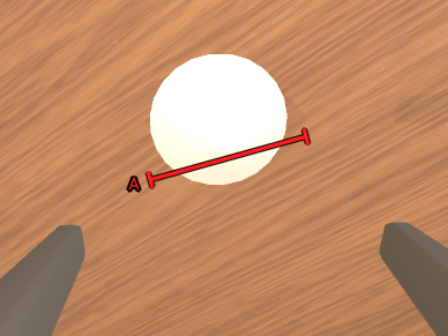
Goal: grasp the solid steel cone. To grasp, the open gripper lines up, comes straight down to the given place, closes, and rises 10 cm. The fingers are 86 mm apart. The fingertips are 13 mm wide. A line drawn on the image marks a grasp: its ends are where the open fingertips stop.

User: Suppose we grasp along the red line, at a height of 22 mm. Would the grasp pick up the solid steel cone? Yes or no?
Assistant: No
